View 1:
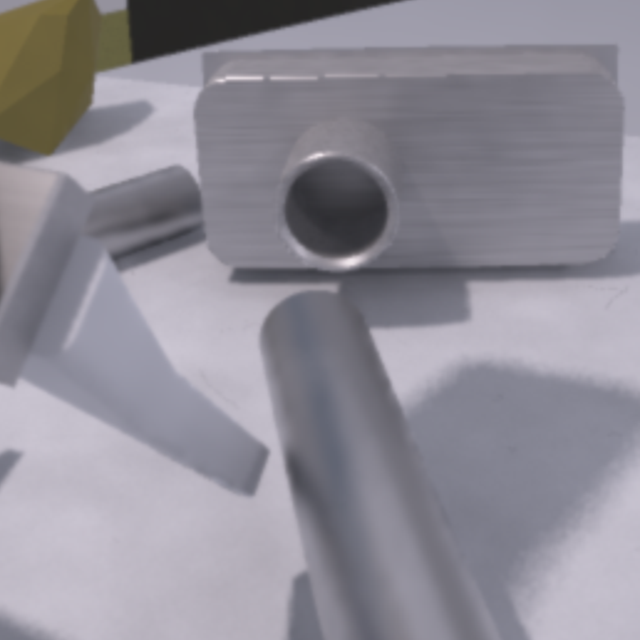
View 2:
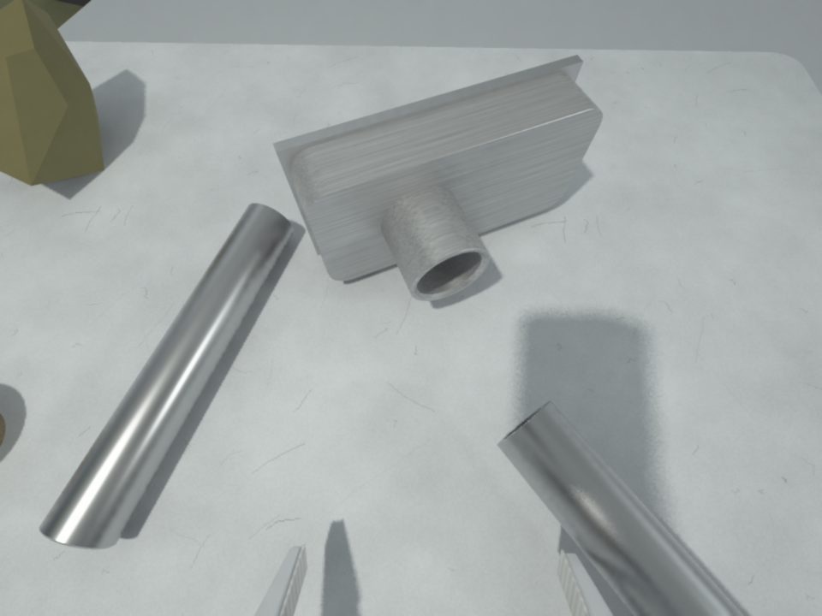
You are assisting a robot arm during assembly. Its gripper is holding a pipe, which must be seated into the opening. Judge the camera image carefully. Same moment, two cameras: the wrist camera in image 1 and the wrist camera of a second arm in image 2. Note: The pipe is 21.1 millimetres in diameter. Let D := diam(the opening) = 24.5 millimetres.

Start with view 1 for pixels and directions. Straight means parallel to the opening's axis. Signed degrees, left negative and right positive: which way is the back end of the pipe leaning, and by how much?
+13.7°
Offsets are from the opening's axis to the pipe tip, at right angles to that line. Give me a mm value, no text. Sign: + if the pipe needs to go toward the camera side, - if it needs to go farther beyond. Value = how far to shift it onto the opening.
5
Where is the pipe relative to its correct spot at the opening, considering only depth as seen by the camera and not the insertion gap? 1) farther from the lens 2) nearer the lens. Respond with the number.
1
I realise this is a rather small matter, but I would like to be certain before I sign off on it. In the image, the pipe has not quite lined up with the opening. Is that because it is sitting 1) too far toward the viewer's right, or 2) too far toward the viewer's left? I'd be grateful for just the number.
1
